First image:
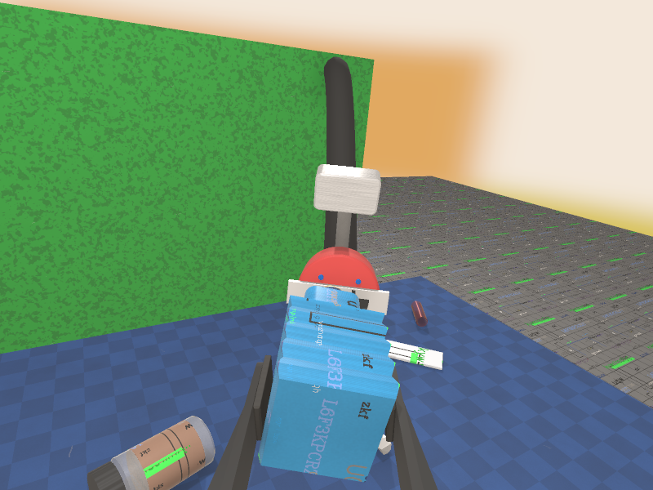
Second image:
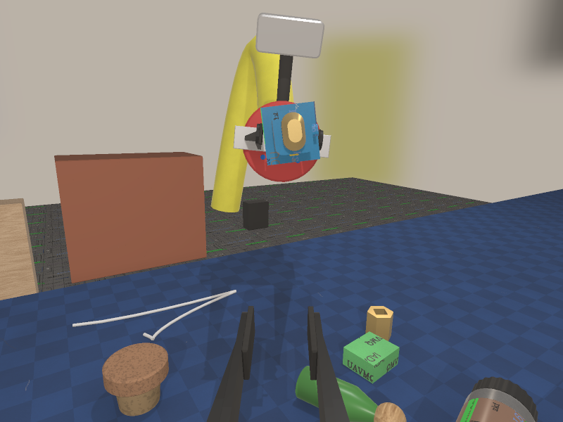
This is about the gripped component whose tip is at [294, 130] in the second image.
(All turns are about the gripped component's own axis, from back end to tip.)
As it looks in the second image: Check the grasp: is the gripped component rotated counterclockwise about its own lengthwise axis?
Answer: yes
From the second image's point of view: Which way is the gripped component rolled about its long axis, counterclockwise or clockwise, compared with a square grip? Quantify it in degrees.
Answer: 12° counterclockwise
